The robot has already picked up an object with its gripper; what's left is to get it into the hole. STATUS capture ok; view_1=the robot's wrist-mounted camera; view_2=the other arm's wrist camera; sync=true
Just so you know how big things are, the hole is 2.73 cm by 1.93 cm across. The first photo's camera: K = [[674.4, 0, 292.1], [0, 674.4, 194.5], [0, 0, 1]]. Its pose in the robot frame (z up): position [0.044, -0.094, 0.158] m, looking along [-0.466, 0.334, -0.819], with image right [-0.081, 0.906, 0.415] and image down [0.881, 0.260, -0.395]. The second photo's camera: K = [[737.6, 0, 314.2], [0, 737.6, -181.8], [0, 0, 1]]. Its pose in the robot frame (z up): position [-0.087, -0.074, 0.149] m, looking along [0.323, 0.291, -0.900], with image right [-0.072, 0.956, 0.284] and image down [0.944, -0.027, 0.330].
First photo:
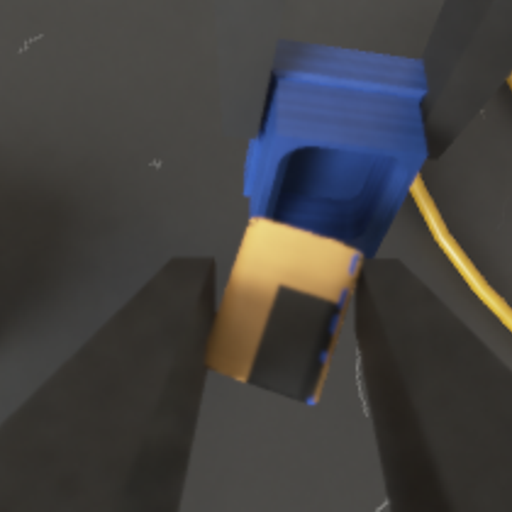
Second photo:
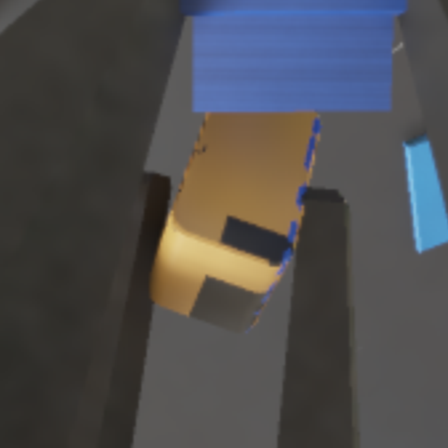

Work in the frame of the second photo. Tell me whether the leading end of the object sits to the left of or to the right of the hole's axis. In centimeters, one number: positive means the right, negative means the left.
-0.6

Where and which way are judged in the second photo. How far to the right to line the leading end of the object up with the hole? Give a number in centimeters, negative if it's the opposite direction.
0.6

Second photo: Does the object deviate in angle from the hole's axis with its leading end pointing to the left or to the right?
right

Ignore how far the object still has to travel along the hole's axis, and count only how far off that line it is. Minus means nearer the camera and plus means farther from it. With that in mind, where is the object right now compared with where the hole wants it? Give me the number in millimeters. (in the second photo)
-6 mm

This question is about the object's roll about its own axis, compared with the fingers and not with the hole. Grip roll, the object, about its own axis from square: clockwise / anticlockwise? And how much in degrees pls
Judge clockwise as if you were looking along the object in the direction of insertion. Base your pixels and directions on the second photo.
anticlockwise, 4°

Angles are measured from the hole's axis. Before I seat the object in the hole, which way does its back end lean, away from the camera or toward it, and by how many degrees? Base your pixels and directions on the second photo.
Away from the camera, by 28 degrees.

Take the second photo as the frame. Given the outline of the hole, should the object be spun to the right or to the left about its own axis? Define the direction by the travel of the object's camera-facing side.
right
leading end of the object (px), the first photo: (309, 246)
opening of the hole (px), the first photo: (330, 205)
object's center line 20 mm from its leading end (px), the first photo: (270, 363)
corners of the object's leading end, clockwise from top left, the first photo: (251, 214), (362, 249), (356, 272), (267, 244)
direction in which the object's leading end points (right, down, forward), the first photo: [0.32, -0.92, 0.22]
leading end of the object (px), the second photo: (252, 162)
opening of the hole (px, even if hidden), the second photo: (290, 53)
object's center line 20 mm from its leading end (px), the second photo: (225, 226)
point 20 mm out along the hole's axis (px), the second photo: (289, 170)
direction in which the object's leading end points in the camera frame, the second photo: [0.27, -0.79, -0.55]
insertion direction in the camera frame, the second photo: [0.01, -0.99, -0.14]
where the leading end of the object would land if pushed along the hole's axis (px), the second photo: (252, 73)
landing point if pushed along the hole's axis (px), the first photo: (307, 180)
